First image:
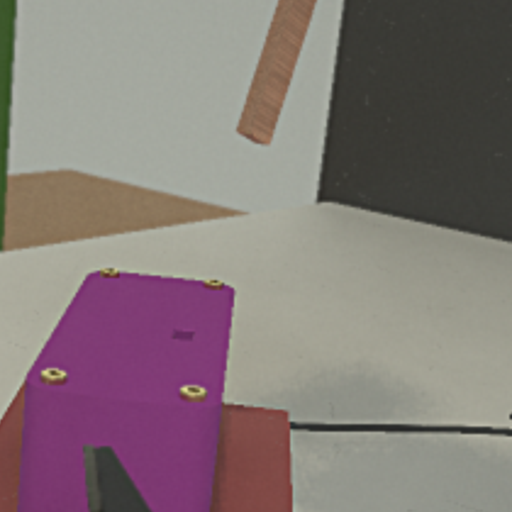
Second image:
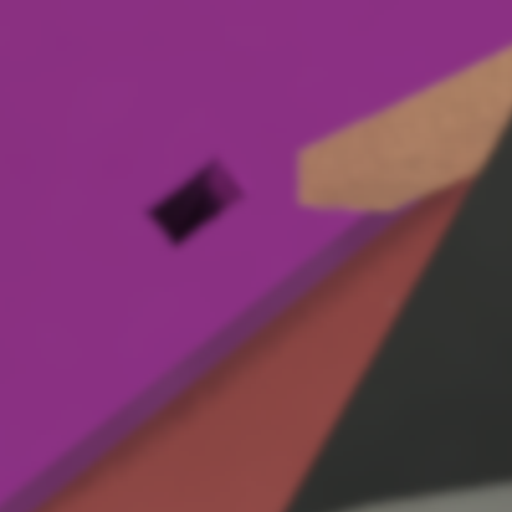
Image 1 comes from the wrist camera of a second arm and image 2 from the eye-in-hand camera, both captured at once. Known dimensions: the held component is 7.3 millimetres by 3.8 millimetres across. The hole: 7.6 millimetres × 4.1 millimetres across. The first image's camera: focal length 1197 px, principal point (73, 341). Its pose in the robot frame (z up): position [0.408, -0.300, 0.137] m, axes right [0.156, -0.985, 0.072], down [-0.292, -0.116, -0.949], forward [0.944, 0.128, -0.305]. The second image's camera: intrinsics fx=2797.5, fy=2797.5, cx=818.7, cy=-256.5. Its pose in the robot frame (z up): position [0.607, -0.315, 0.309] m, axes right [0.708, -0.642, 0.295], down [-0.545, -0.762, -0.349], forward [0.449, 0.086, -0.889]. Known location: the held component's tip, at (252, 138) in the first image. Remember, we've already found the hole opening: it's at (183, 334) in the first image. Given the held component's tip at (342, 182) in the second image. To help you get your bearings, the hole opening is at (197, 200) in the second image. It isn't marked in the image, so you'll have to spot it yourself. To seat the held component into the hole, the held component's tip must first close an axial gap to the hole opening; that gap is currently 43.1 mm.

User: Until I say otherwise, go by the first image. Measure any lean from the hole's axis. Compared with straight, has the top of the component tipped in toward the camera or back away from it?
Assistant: It has tipped 19 degrees back away from the camera.
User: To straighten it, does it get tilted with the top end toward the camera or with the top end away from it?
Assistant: Top toward
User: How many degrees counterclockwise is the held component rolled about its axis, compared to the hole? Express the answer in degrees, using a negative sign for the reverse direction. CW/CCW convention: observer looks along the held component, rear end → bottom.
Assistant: -37
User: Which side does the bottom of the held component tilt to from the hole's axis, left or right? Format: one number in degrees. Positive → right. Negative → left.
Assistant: -12
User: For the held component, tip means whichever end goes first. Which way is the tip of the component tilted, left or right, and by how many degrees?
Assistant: Left, 12 degrees
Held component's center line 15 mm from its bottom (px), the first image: (275, 69)
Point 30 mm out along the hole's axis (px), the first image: (197, 197)
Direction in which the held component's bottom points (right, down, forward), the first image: [-0.31, 0.95, 0.01]
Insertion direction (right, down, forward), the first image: [-0.07, 0.95, 0.31]
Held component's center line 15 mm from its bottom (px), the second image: (451, 131)
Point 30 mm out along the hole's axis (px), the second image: (235, 122)
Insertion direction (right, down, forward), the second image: [-0.30, 0.35, 0.89]
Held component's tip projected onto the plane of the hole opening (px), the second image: (271, 286)
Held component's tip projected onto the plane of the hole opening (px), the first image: (229, 338)
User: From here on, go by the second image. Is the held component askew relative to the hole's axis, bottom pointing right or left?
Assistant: Left
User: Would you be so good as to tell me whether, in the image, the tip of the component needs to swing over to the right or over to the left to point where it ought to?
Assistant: It needs to swing 22° over to the right.
